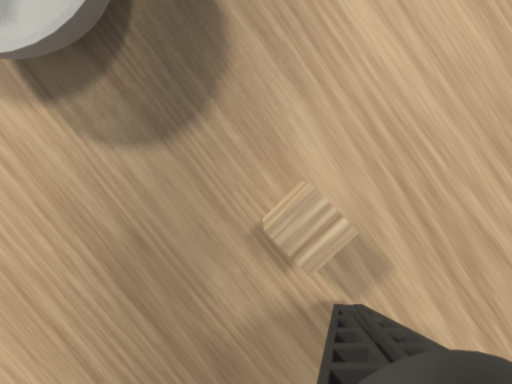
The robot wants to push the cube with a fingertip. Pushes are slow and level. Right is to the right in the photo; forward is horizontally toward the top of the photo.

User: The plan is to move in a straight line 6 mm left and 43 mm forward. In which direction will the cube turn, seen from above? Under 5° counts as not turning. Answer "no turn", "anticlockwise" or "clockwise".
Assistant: anticlockwise

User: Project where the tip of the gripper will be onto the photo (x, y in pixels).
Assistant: (338, 224)

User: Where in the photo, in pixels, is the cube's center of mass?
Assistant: (305, 224)

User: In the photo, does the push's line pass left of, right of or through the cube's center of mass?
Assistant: Right of it
